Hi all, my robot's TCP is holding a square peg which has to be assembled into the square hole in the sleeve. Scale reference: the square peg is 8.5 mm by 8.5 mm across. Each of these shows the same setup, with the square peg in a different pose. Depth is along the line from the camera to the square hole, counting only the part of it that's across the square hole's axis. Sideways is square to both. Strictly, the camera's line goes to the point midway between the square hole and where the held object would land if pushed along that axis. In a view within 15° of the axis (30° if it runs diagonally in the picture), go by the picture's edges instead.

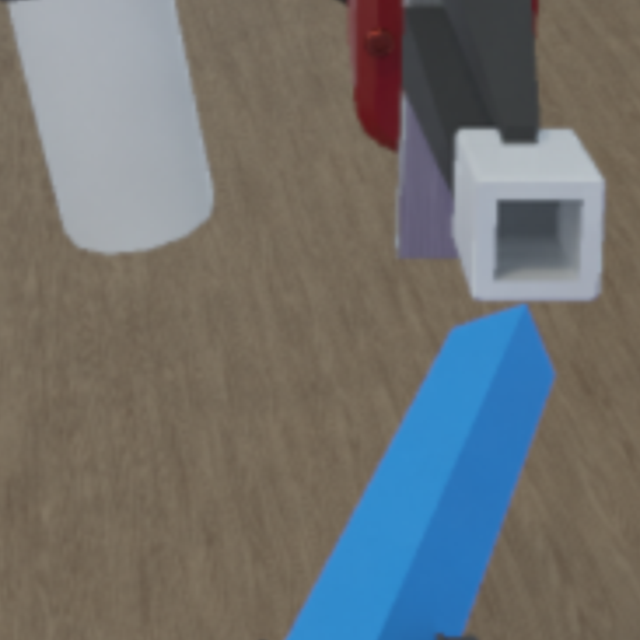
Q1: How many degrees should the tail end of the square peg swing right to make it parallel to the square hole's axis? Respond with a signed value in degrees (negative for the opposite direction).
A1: 14

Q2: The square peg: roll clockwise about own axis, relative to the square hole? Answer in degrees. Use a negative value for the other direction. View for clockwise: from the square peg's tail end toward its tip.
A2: -24

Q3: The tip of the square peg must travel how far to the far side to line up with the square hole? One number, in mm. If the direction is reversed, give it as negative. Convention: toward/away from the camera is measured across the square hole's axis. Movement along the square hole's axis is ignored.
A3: -6.0

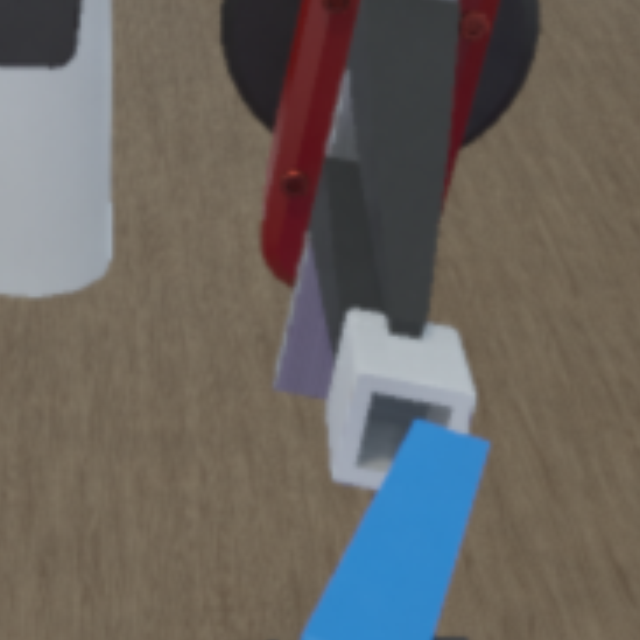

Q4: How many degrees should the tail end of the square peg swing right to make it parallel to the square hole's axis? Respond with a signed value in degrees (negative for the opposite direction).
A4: 7

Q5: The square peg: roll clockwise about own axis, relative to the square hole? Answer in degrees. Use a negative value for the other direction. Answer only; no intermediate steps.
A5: 4

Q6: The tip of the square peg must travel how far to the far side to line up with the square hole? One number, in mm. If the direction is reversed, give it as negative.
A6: 0.9

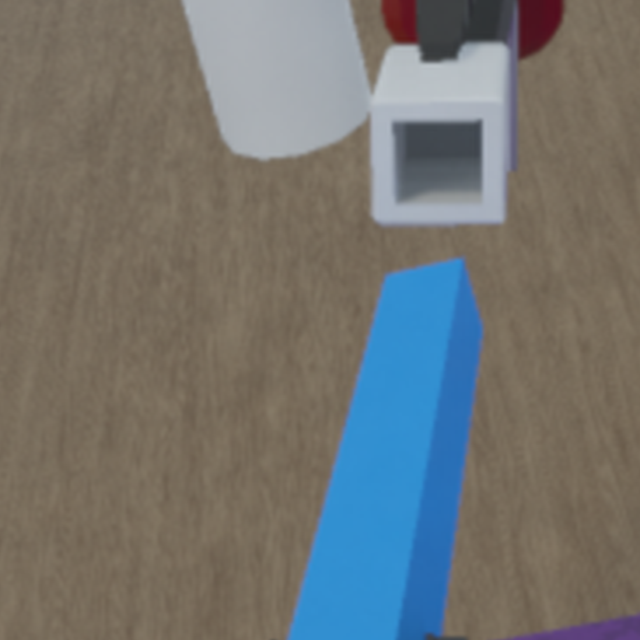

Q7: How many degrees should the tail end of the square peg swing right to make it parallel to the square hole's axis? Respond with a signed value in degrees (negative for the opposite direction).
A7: 1

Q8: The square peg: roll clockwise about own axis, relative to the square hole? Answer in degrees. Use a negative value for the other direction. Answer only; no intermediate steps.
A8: -14

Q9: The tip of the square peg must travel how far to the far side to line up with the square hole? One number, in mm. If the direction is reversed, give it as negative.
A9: -12.8

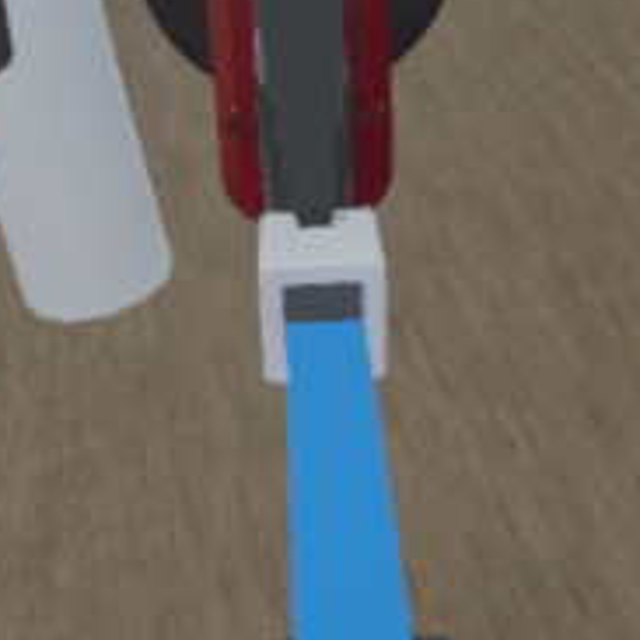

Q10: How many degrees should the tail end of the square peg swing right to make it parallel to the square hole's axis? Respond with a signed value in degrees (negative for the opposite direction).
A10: 0

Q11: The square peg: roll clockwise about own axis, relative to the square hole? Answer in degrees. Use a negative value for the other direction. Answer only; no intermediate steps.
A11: 0

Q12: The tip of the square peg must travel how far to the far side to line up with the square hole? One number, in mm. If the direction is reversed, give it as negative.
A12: 0.0

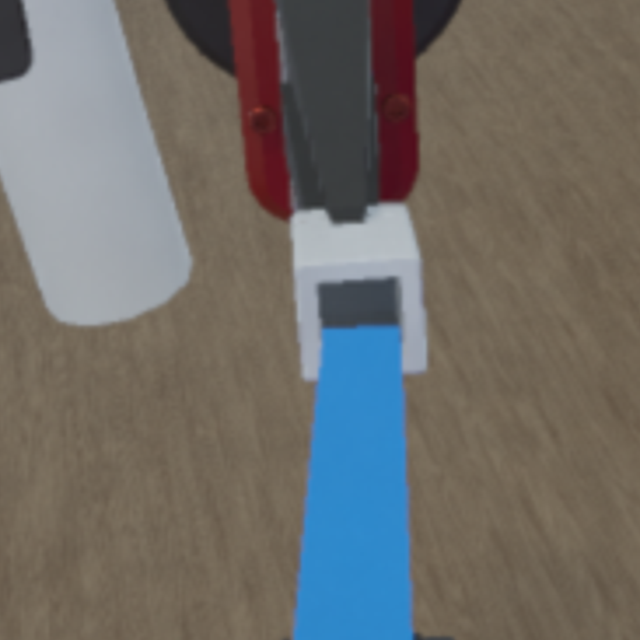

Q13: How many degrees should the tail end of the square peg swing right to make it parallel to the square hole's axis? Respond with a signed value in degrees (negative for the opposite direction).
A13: 3

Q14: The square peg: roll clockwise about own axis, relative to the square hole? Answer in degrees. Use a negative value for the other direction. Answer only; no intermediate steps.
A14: 2

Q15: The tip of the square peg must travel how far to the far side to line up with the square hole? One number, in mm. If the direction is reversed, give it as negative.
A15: -1.4

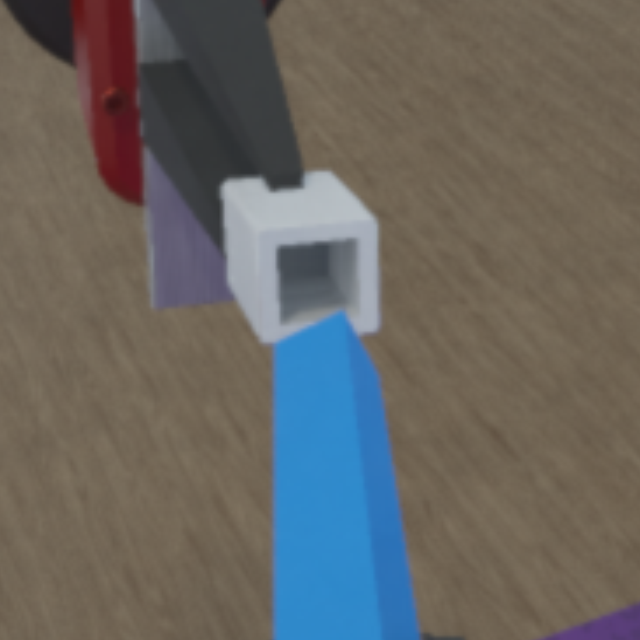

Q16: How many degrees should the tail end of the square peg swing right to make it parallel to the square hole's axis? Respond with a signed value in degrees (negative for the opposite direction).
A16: 10

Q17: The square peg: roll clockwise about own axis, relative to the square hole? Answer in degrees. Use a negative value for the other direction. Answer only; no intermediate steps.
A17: -24

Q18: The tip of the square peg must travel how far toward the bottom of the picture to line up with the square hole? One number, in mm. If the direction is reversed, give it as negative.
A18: -4.4

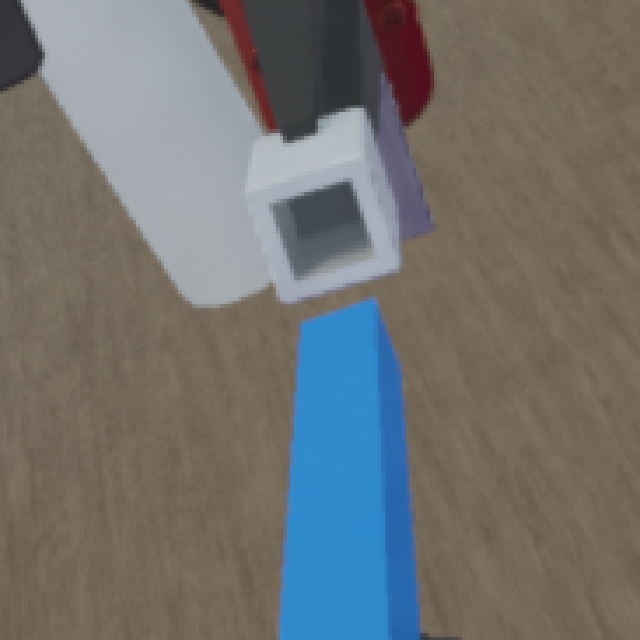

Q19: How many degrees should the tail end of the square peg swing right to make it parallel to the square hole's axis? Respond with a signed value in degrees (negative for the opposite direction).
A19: 0

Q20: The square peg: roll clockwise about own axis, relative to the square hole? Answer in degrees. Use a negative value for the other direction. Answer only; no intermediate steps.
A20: -2

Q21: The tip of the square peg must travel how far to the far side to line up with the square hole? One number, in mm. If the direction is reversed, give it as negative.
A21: -9.9

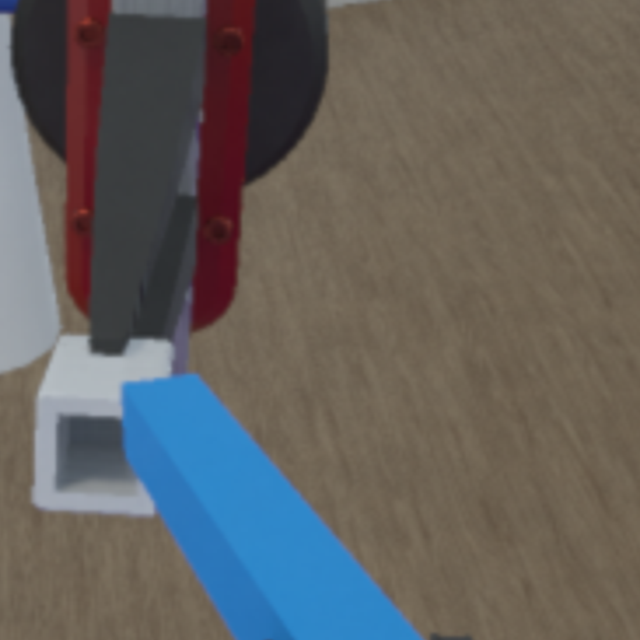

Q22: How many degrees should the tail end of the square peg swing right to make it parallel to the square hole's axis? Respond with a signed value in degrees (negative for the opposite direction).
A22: -13

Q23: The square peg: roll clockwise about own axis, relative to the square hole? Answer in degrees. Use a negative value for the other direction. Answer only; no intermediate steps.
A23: -7

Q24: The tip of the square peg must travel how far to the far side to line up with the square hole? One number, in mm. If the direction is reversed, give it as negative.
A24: 9.4
